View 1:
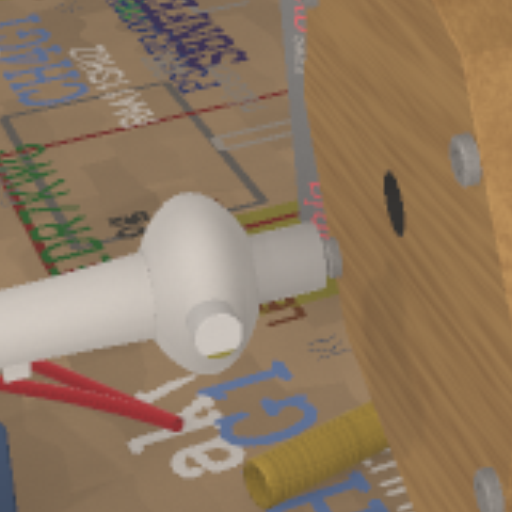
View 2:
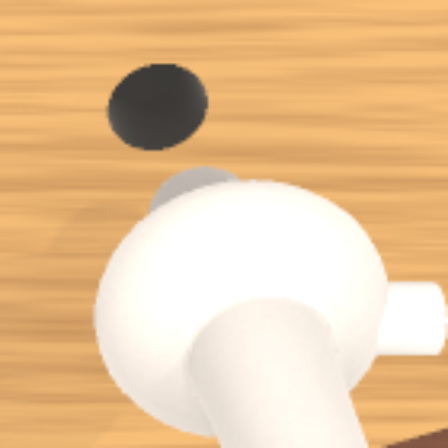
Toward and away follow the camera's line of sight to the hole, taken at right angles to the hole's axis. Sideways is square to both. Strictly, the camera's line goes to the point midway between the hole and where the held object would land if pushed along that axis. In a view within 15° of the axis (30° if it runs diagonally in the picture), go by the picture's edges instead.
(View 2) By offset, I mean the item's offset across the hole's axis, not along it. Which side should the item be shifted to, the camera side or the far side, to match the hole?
The camera side, 5 mm.
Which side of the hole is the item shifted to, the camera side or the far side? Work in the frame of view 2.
The far side, 5 mm.
